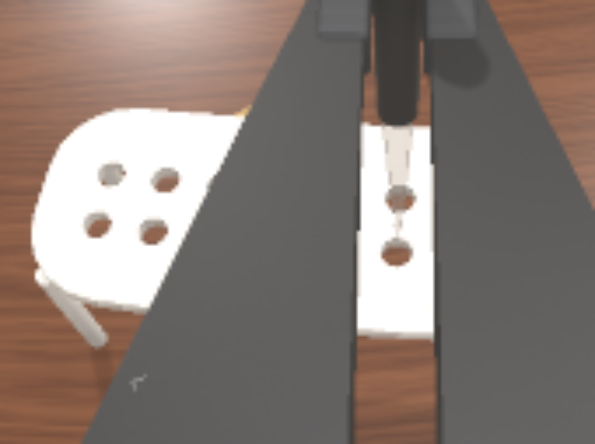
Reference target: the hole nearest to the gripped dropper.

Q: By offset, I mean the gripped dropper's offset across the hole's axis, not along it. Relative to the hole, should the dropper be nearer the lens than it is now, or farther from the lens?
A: Nearer
